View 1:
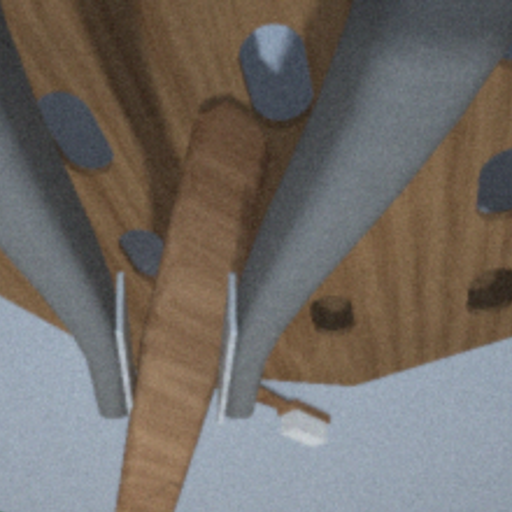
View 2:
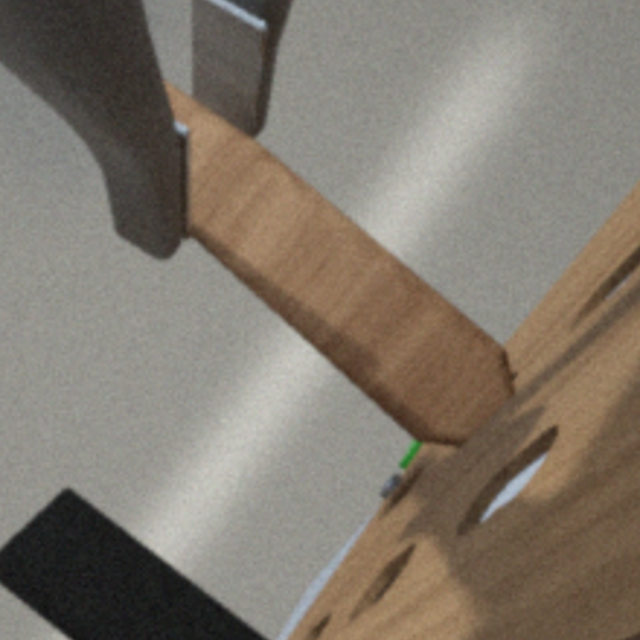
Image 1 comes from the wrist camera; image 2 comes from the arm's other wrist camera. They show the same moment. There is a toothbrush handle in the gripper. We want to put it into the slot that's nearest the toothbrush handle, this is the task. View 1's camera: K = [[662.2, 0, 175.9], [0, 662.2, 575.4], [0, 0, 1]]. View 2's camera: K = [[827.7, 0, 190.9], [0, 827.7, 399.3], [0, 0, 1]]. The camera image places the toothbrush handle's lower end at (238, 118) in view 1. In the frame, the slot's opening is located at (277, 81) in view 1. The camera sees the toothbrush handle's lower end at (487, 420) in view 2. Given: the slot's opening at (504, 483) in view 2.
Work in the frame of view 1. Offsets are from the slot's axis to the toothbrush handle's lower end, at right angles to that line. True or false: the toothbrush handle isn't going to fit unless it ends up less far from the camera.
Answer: True
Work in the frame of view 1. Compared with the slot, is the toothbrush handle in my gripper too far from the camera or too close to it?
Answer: It's too far from the camera.
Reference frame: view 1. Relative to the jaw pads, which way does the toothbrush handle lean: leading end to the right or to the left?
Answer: right
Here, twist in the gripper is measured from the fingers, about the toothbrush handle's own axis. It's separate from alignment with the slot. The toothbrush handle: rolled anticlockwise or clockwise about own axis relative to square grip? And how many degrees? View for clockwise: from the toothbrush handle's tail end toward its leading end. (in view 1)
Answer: clockwise, 26°
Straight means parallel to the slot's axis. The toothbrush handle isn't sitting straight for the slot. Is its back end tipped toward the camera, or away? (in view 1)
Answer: Away
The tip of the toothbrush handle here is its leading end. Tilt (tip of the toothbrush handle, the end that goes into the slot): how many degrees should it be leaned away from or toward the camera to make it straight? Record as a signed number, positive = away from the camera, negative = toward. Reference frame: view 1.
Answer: 4°
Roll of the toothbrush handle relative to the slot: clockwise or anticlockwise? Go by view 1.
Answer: anticlockwise
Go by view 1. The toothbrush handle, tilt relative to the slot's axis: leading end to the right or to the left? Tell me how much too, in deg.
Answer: right, 10°
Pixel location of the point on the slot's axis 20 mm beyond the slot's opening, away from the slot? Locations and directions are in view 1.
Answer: (273, 184)
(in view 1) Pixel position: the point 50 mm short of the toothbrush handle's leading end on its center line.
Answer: (172, 394)
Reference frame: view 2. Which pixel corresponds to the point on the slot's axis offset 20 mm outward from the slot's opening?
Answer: (350, 377)
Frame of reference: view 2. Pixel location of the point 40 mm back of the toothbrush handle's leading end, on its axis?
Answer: (241, 204)
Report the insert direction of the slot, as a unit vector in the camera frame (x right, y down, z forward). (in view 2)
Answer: [0.80, 0.58, -0.16]
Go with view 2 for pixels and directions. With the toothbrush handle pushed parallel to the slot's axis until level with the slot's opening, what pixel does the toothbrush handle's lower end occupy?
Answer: (523, 444)
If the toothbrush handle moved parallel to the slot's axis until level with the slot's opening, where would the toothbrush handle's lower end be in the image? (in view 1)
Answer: (239, 95)
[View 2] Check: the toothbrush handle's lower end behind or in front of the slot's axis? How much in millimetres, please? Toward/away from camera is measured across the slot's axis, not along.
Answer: behind, 5 mm
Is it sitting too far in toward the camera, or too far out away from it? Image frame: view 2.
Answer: Too far out away from it
